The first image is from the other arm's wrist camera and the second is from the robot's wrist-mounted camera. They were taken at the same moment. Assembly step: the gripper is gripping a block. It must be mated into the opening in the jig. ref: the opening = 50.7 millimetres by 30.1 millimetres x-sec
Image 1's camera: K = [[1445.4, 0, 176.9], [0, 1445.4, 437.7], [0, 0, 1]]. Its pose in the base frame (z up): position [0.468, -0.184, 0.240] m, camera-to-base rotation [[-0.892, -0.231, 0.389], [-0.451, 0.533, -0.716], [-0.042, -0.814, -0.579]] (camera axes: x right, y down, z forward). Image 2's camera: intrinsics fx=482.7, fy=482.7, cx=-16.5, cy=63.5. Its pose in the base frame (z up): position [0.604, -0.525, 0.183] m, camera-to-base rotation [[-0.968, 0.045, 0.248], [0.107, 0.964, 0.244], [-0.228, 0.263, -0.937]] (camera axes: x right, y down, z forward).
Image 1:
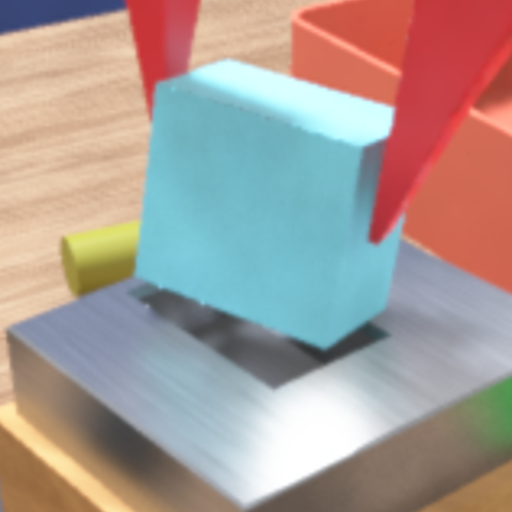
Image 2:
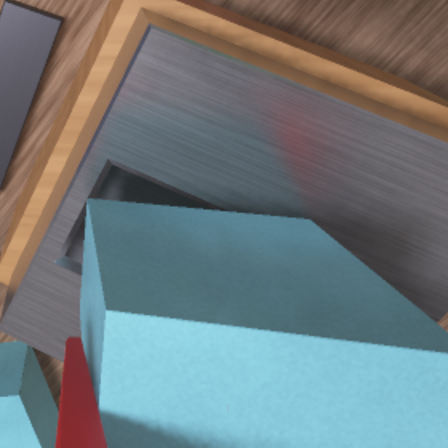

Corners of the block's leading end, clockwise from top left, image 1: (134, 277), (202, 243), (385, 309), (325, 349)
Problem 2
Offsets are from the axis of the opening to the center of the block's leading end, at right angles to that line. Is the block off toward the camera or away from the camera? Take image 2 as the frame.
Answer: toward the camera
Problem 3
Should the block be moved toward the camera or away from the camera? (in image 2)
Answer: away from the camera
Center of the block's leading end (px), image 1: (259, 293)
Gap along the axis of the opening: 4.4 mm
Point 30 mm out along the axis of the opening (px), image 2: (208, 361)
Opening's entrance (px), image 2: (183, 259)
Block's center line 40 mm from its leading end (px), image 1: (286, 122)
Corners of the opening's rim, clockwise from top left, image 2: (112, 168), (319, 259), (251, 348), (63, 260)
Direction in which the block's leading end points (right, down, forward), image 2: [0.15, -0.10, 0.98]
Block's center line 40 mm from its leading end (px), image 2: (258, 398)
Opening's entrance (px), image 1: (254, 312)
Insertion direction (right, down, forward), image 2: [0.23, -0.26, 0.94]
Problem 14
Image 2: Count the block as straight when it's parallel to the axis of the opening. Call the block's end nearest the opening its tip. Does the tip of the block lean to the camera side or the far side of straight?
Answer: It leans to the far side, by 8°.
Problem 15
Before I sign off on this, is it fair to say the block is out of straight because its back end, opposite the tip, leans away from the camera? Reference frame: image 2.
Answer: No
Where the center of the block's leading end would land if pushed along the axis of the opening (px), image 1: (260, 310)
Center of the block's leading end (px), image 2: (189, 266)
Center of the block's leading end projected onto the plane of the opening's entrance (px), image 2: (186, 254)
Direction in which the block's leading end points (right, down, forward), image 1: [-0.11, 0.86, 0.50]
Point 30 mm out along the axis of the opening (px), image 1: (252, 192)
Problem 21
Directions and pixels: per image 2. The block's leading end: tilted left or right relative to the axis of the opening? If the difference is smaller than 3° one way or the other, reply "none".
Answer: Left
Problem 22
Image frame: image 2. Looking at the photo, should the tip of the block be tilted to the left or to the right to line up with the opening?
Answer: To the right.
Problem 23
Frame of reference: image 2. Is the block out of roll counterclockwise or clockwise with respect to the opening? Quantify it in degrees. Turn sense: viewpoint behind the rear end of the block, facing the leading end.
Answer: Counterclockwise, 20°
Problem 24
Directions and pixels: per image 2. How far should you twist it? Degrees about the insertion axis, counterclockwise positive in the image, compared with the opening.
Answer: -20
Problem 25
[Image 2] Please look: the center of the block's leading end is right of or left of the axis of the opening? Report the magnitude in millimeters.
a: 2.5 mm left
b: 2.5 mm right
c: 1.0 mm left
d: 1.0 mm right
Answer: d
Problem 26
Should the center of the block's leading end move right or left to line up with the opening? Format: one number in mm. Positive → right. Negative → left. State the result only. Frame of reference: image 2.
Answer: -1.0
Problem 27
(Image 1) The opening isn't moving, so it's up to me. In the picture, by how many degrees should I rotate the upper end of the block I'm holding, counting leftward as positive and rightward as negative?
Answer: 9°
